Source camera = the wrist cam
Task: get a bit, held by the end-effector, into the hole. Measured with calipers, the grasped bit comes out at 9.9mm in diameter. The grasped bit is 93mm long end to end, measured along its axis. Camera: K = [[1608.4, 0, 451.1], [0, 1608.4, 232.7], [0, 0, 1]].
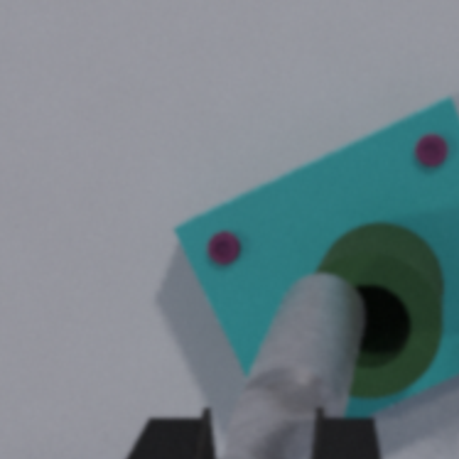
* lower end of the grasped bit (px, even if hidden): [322, 313]
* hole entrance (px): [368, 326]
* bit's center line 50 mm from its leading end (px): [277, 451]
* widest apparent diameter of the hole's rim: 85 px
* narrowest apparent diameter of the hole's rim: 83 px
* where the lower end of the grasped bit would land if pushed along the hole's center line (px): [326, 305]
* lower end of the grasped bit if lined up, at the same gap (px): [366, 334]
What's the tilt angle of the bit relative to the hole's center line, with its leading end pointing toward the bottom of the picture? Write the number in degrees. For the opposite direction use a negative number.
-4
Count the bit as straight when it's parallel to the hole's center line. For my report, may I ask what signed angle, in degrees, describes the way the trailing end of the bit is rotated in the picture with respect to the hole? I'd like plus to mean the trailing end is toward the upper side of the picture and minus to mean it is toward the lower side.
-4°
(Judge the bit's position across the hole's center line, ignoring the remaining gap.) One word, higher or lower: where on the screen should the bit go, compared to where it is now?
lower
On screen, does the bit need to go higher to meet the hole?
No
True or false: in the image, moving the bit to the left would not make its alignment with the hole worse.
False
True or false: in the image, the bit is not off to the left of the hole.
False
